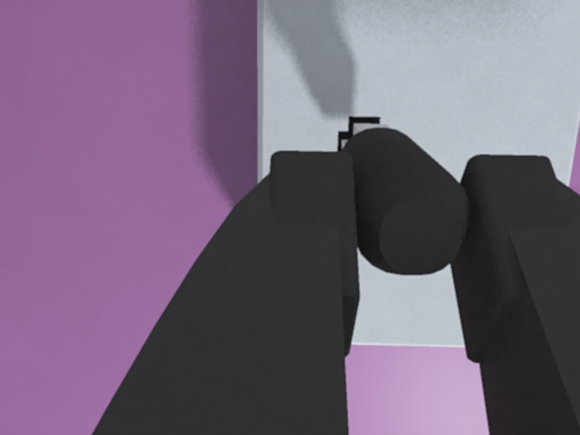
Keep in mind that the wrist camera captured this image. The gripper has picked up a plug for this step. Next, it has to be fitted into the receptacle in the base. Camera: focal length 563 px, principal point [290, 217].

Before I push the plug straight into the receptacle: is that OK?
Yes. It's lined up and straight, so slide it straight in.

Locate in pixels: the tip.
[368, 152]

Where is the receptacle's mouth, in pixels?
[363, 143]

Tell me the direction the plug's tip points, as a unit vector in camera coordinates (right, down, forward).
[0.02, -0.30, 0.95]

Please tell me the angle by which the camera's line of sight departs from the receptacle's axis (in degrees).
11

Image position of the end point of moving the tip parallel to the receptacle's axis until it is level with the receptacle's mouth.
[363, 143]

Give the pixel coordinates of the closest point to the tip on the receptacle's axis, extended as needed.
[368, 152]
